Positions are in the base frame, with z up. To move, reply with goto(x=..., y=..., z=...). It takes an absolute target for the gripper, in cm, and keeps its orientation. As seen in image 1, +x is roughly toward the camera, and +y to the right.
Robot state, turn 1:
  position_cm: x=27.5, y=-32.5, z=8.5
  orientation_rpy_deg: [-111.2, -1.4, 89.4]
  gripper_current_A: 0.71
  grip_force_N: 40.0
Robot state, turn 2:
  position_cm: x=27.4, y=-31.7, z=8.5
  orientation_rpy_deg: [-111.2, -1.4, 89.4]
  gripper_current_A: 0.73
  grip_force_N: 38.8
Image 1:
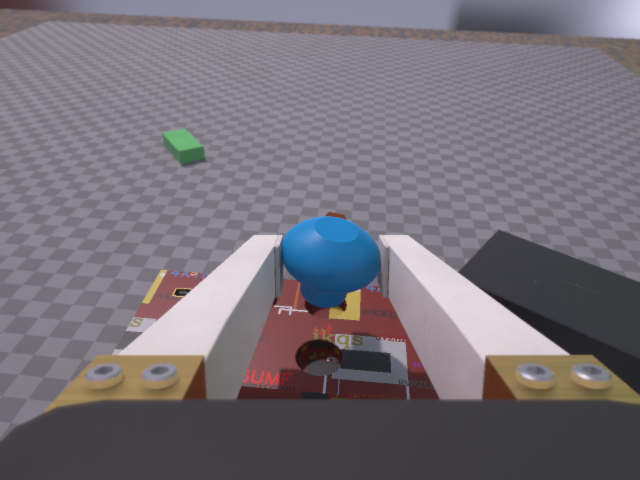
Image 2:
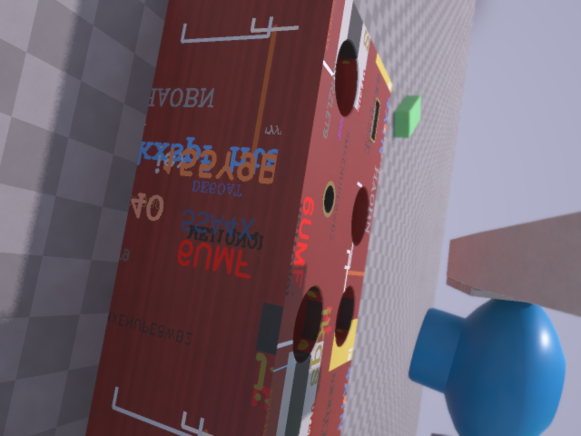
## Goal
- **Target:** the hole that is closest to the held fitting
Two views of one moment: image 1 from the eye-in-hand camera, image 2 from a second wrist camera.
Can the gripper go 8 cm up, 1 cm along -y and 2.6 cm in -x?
goto(x=24.8, y=-32.7, z=16.5)
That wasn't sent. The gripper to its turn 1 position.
goto(x=27.5, y=-32.5, z=8.5)
